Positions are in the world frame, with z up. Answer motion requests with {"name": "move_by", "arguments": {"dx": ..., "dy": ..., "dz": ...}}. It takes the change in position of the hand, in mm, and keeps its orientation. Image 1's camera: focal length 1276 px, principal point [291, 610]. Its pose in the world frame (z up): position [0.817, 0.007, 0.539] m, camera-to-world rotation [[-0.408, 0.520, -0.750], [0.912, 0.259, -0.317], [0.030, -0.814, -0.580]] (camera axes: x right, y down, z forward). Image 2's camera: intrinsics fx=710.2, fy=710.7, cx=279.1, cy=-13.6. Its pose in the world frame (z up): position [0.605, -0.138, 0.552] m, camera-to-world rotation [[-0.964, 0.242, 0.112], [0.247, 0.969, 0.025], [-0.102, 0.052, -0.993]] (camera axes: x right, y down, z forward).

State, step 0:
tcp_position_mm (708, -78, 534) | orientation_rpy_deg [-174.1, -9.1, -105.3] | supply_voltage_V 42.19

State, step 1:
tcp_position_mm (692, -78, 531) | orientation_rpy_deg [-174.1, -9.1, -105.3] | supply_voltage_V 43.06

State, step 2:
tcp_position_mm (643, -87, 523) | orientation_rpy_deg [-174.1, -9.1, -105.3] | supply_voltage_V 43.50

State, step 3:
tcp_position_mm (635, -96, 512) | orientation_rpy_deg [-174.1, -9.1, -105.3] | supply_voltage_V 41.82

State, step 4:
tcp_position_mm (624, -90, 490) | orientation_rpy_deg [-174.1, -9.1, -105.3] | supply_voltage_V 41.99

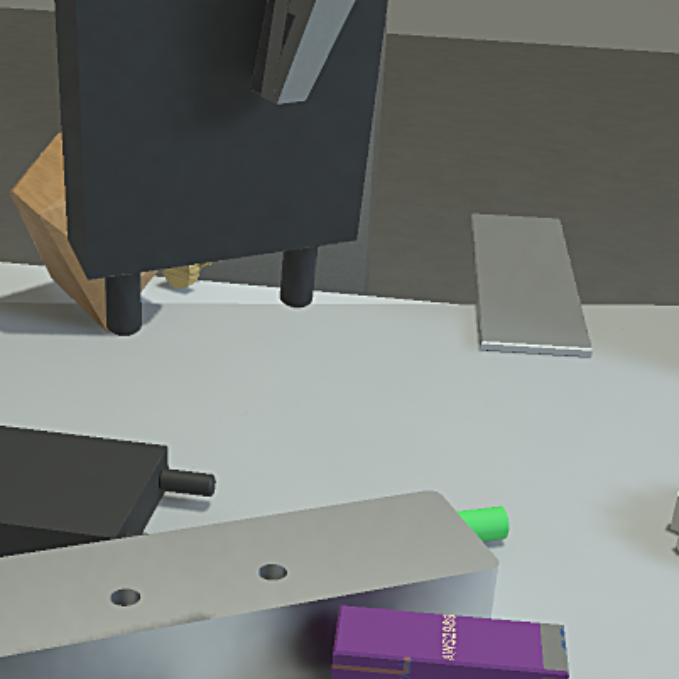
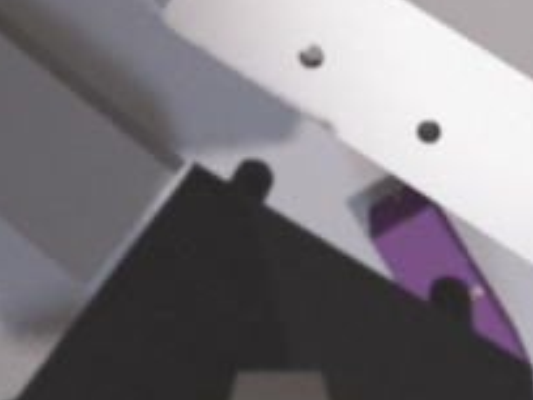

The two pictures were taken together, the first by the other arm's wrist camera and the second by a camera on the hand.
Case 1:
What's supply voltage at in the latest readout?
41.99 V
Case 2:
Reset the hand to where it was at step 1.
{"name": "move_by", "arguments": {"dx": 68, "dy": 12, "dz": 41}}
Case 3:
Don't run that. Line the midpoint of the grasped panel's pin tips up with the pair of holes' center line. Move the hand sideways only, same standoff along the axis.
{"name": "move_by", "arguments": {"dx": -6, "dy": -7, "dz": 0}}
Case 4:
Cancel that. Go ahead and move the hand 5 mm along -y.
{"name": "move_by", "arguments": {"dx": 0, "dy": -5, "dz": 0}}
